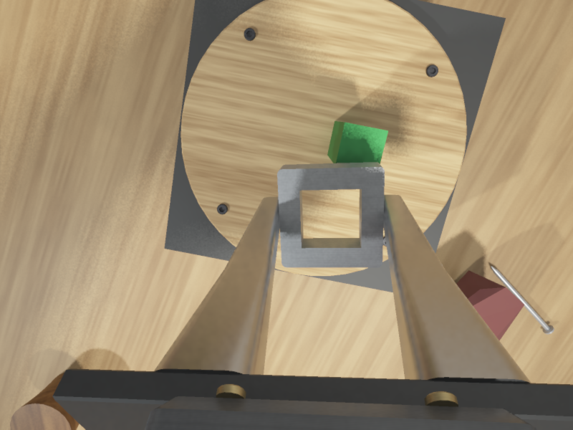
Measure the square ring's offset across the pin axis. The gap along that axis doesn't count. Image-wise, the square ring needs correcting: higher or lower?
Higher

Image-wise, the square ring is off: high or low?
Low

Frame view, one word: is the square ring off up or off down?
down

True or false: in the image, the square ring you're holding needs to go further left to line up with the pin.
False

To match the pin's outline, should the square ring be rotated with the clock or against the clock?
with

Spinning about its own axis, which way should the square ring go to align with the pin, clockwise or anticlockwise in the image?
It should go clockwise.

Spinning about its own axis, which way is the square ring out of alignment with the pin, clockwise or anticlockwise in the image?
It's out anticlockwise.

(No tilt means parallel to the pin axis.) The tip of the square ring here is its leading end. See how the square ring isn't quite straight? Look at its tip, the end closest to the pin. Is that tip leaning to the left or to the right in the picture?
Right

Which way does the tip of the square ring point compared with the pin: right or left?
Right

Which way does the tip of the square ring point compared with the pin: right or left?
Right
